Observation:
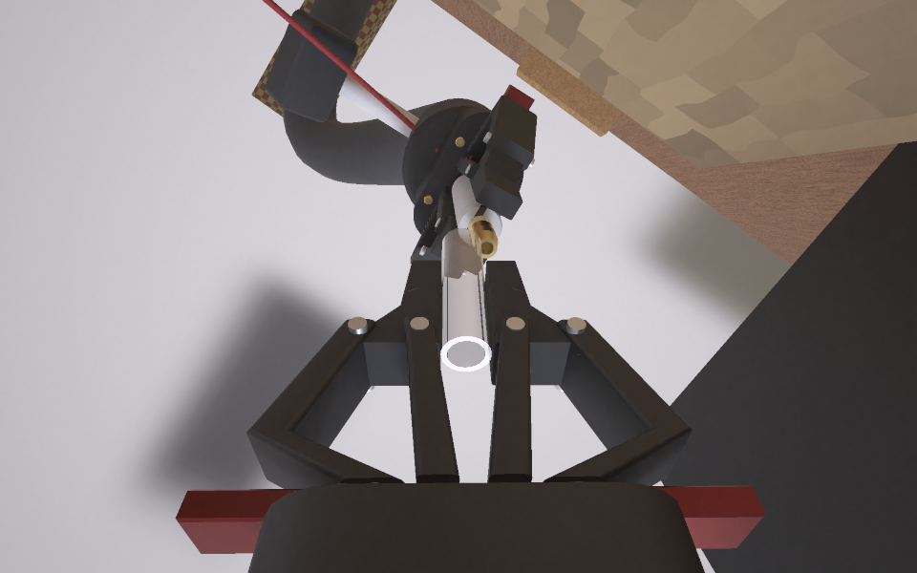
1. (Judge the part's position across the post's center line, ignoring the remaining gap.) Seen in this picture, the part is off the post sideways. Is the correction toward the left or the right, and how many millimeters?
Toward the right, 8.1 mm

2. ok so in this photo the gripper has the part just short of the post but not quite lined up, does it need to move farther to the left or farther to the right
farther to the right

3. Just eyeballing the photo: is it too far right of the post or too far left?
It's too far left.

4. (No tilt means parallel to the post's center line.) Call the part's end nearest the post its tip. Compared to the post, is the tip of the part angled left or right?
Right.

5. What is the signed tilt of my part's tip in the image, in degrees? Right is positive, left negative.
5°

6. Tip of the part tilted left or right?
Right

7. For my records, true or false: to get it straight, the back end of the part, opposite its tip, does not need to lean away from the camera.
True

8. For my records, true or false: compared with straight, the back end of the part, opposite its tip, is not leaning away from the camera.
False

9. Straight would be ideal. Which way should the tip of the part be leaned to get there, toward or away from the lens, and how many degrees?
Away from the lens, 13°

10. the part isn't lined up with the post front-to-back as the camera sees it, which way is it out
forward, toward the camera
